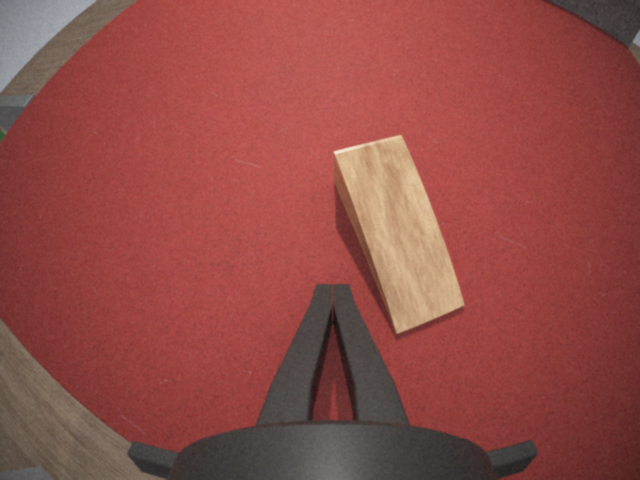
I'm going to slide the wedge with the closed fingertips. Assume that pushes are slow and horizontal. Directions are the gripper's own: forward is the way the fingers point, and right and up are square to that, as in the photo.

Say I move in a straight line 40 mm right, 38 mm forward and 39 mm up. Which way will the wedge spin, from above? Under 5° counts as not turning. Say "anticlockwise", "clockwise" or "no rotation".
anticlockwise
